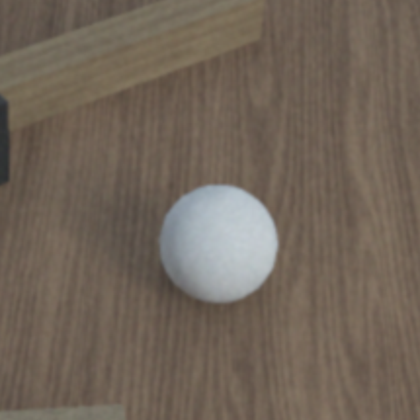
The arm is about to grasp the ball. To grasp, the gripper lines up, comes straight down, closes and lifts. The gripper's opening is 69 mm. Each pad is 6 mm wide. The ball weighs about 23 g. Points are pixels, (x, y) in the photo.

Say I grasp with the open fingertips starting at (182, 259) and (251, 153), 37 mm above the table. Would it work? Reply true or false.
false
